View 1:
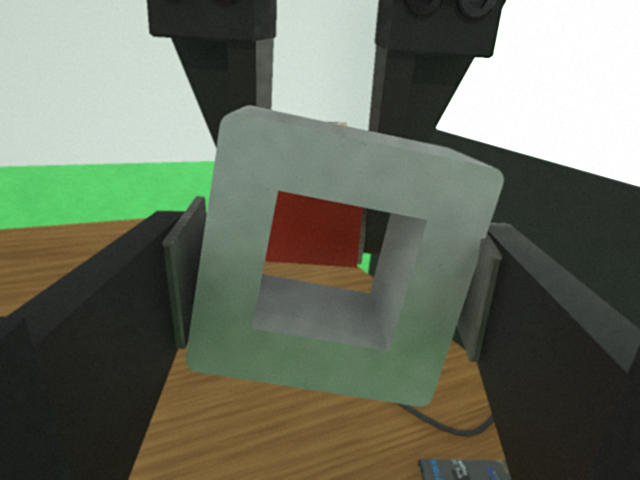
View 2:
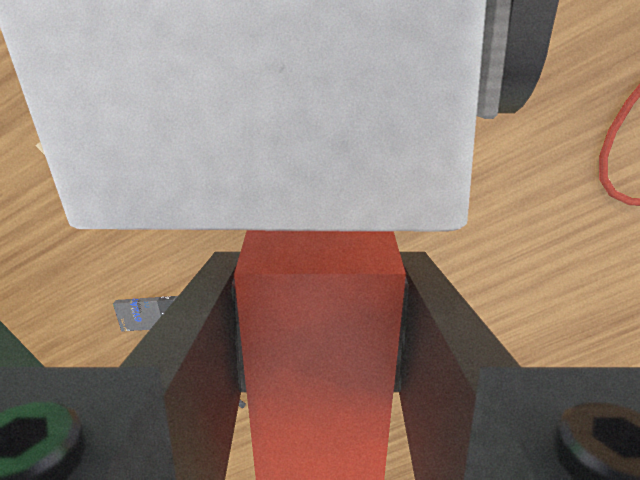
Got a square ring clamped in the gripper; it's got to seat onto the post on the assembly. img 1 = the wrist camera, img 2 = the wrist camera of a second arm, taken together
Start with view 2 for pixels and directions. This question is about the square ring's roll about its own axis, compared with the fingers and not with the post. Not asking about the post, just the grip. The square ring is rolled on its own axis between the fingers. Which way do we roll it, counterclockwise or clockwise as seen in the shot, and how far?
Counterclockwise, 10°
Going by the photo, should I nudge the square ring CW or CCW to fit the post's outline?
Nudge it 8° CCW.
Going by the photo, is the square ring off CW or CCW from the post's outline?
It's off 8° CW.
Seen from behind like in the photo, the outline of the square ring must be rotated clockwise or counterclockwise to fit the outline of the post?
counterclockwise
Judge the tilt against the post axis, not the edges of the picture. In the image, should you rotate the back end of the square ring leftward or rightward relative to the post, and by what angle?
Rightward, 4°
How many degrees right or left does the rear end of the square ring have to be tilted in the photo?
4° right.
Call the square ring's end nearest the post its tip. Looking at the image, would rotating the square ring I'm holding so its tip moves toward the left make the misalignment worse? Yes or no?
No
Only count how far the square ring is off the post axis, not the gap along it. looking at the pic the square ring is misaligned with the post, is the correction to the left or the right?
to the right
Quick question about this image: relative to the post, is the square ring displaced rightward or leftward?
It's displaced leftward.
